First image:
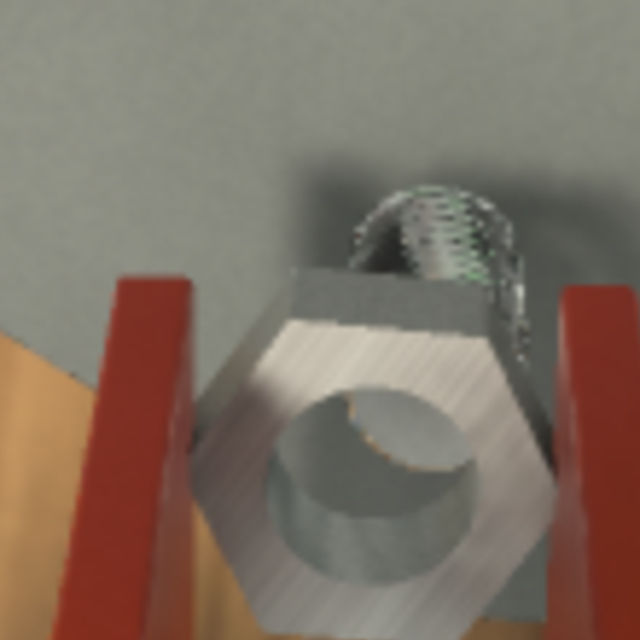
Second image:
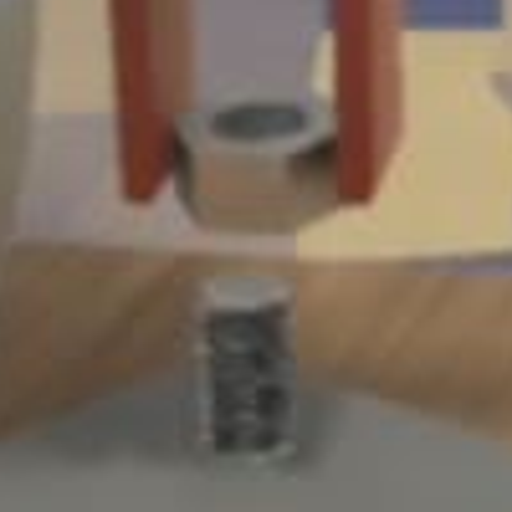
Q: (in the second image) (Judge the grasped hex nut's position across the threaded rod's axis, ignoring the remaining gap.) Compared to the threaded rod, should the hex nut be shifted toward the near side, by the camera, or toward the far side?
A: Toward the far side, 3 mm.

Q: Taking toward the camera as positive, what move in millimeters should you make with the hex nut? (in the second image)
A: -3 mm

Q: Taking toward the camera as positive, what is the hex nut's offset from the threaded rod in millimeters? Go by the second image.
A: 3 mm

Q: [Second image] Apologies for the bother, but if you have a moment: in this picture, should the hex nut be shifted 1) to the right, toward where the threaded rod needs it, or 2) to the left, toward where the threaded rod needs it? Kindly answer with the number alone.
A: 2

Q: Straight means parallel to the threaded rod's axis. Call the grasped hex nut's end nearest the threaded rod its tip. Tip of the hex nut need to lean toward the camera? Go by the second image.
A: Yes

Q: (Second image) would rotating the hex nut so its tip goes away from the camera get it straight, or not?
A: no

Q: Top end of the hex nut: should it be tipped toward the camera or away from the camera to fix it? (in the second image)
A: away
